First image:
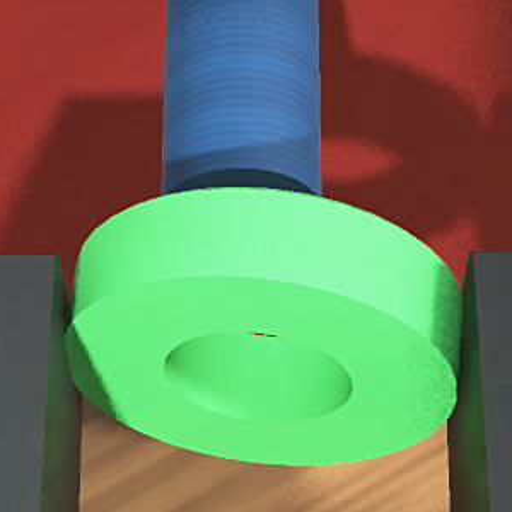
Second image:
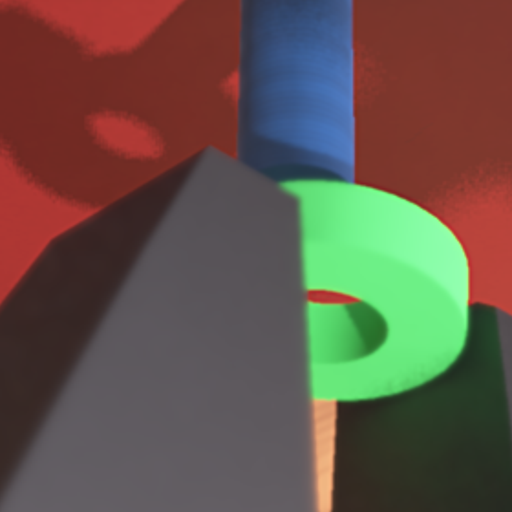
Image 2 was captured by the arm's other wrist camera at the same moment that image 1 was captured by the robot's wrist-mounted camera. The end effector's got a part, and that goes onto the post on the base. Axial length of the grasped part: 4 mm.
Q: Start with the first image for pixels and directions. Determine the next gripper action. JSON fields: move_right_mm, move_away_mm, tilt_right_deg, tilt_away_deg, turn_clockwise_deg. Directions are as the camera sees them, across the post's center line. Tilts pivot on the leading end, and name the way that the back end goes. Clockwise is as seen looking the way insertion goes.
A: {"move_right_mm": -1.2, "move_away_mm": 1.3, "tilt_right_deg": 7, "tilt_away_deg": 0, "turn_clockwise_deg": 0}
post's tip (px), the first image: [241, 212]
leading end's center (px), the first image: [269, 291]
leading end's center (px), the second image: [324, 266]
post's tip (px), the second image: [294, 197]
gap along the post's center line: 4.8 mm
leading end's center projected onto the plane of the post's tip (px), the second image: [324, 197]
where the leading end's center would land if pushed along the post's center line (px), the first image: [269, 196]

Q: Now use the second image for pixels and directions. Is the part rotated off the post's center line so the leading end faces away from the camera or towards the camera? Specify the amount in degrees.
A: away, 5 degrees

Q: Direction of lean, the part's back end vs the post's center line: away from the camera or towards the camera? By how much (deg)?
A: towards, 5 degrees
